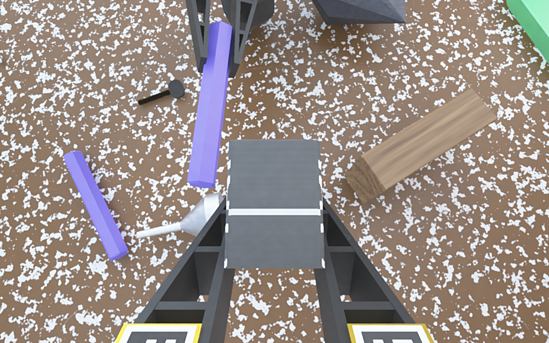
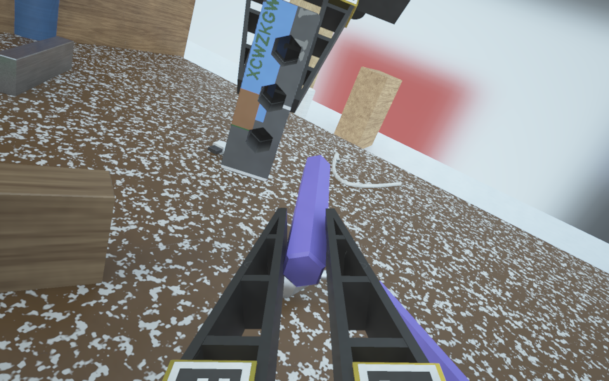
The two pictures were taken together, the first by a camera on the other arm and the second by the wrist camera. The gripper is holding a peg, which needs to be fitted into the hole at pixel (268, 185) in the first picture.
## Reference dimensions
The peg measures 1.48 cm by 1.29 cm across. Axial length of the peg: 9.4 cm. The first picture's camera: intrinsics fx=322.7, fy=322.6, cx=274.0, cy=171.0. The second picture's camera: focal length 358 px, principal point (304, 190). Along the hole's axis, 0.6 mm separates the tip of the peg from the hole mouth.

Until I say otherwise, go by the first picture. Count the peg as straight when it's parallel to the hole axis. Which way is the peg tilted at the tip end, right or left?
Left

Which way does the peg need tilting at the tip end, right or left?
Right

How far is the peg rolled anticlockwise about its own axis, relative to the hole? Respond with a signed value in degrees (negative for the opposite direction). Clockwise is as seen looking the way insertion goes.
1.9

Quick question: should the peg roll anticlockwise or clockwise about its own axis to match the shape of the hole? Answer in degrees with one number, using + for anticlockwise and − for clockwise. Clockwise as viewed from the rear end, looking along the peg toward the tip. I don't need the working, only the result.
-1.9

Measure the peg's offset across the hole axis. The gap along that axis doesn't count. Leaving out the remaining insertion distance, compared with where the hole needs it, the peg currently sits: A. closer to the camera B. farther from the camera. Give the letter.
B

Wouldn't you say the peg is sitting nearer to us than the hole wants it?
No
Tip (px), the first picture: (201, 185)
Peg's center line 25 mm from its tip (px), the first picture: (207, 139)
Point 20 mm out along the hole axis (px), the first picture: (268, 147)
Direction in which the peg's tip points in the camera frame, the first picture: [-0.07, 0.96, -0.26]
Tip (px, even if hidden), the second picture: (316, 166)
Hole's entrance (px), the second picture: (259, 140)
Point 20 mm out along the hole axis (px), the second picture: (254, 152)
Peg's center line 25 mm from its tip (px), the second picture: (314, 184)
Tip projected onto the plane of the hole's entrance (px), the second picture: (316, 166)
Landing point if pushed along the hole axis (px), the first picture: (201, 186)

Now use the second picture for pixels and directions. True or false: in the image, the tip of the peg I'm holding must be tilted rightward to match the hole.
False

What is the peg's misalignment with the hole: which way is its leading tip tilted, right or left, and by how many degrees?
Right, 4.1 degrees
